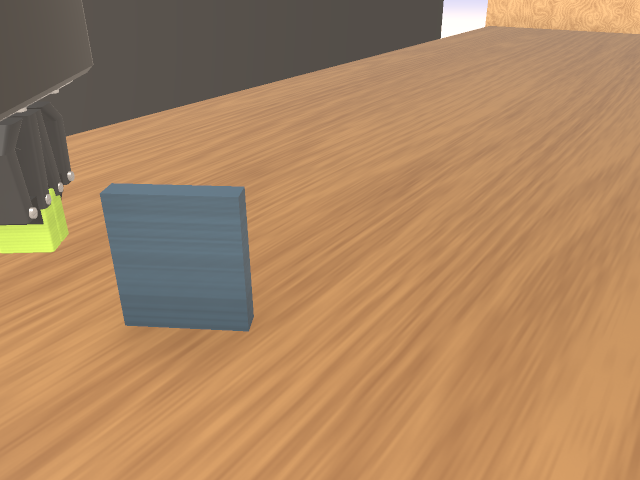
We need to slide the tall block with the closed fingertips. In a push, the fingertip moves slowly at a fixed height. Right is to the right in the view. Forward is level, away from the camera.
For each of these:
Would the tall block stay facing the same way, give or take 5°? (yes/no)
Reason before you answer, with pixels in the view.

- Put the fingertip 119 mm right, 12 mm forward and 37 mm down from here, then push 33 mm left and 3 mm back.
Center of mass: [182, 259]
Path: [293, 296] to [228, 300]
The line of the push goes through the center of mass.
That leaves almost no lever to turn it.
Answer: yes
